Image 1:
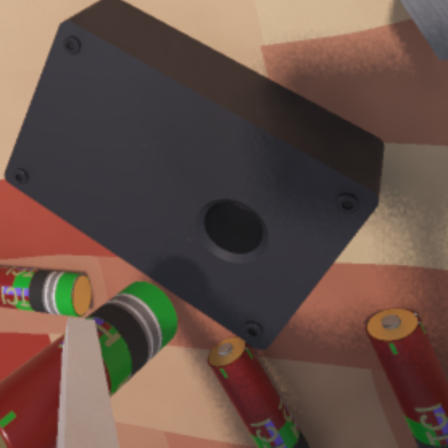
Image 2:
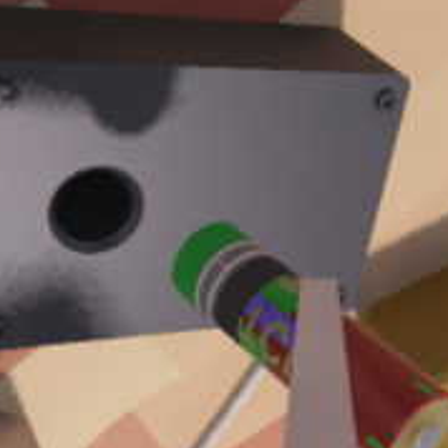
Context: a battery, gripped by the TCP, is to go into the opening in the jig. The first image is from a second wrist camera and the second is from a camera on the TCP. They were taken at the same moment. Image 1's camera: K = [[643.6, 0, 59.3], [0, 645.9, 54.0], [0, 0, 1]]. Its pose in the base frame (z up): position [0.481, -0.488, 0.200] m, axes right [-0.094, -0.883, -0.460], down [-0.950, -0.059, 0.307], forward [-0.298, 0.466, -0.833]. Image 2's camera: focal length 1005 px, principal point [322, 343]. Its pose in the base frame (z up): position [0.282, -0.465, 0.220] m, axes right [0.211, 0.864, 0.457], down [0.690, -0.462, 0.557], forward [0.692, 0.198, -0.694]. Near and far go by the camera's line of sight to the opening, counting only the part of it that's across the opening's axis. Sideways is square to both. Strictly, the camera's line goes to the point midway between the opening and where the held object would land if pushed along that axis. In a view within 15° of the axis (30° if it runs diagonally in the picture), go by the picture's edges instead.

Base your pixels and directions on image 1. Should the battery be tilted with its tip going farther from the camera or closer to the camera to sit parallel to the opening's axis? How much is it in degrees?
3° closer
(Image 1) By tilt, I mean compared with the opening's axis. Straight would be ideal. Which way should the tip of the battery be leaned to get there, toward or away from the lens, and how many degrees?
Toward the lens, 3°
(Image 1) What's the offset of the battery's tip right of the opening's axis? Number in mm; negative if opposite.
-8.4
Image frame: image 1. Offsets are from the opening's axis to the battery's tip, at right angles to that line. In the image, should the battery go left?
No
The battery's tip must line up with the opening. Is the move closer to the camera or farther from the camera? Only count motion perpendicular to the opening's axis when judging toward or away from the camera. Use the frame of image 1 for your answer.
closer
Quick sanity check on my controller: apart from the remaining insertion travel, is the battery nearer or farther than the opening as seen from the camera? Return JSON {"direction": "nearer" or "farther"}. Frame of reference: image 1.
{"direction": "farther"}
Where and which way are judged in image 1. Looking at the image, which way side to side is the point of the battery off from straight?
Right
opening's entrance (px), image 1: [231, 231]
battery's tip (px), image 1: [150, 311]
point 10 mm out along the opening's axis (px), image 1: [221, 253]
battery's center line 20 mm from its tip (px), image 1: [95, 357]
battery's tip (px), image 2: [206, 259]
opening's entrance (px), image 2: [96, 210]
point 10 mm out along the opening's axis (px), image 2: [113, 236]
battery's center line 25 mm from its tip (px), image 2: [304, 340]
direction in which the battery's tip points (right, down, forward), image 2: [-0.66, -0.53, 0.54]
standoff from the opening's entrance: 31.9 mm
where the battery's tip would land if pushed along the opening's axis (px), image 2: [141, 173]
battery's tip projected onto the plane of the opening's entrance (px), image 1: [191, 234]
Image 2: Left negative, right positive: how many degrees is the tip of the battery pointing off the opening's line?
-11°
